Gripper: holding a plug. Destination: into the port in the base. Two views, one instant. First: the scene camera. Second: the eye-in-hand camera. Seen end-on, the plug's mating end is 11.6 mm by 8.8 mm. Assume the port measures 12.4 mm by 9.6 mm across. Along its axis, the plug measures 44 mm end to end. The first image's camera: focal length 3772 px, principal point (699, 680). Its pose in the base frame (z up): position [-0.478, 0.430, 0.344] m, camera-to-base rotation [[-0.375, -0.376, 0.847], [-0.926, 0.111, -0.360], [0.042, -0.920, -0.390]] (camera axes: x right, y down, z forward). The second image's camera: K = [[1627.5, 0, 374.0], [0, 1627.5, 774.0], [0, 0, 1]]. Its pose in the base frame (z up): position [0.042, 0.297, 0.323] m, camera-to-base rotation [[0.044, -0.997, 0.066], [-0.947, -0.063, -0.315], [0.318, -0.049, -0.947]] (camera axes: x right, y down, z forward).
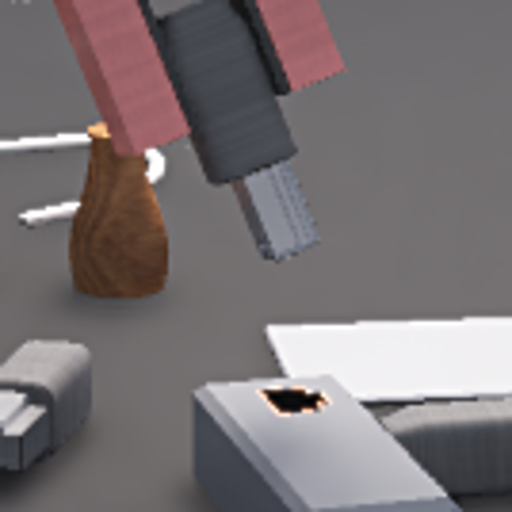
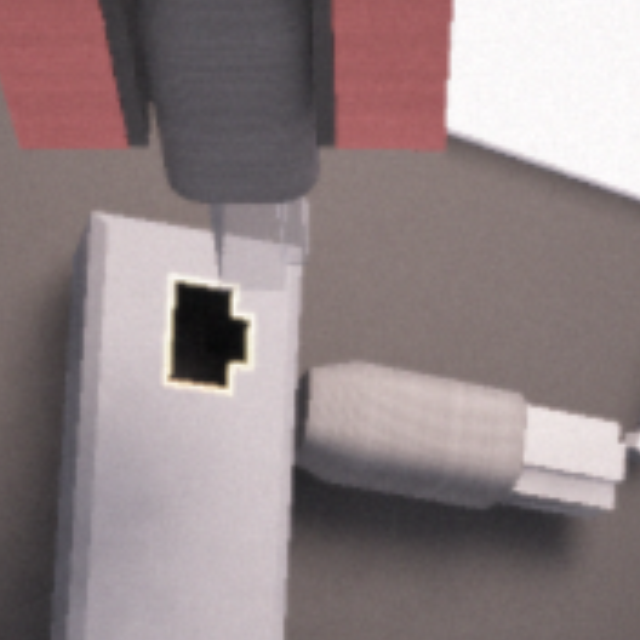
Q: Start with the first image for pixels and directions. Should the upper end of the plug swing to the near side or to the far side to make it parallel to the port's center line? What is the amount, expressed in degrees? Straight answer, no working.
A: near side, 10 deg
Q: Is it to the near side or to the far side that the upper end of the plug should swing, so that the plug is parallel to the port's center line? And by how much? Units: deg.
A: near side, 10 deg
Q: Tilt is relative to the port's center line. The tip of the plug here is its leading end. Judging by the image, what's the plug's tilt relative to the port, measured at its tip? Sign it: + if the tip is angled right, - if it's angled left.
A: 22°
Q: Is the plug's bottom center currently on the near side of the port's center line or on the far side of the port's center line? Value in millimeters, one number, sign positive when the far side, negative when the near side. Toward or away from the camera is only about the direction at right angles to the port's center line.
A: 1.5
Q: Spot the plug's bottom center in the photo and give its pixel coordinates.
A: (287, 253)
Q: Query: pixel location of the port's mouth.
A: (290, 400)
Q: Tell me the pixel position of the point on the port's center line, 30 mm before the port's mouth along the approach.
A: (290, 228)
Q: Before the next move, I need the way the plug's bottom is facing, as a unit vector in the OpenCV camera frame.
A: [0.35, 0.90, 0.25]
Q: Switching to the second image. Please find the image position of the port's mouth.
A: (201, 334)
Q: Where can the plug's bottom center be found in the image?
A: (254, 245)
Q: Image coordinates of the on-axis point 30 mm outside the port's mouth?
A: (265, 244)
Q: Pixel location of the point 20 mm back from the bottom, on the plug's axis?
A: (240, 110)
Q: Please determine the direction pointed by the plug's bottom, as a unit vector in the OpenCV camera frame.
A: [0.00, 0.32, 0.95]
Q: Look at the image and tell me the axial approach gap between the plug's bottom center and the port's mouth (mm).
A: 25.3 mm
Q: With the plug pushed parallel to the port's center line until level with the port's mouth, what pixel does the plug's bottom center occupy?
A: (201, 321)
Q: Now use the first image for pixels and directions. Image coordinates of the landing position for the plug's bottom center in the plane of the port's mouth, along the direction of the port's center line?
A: (288, 397)
